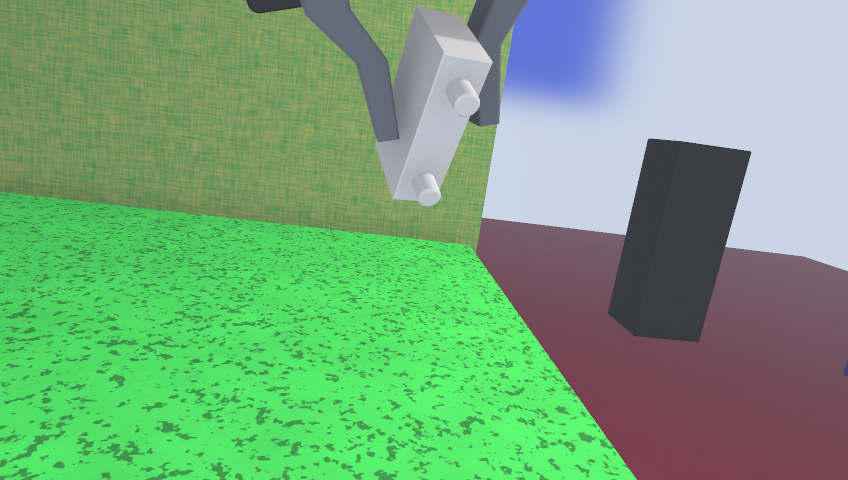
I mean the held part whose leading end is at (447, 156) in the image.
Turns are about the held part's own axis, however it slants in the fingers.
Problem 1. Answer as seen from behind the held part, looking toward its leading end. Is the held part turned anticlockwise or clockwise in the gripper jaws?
Anticlockwise

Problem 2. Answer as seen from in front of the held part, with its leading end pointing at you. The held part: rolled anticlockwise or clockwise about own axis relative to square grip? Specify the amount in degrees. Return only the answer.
Clockwise, 21°
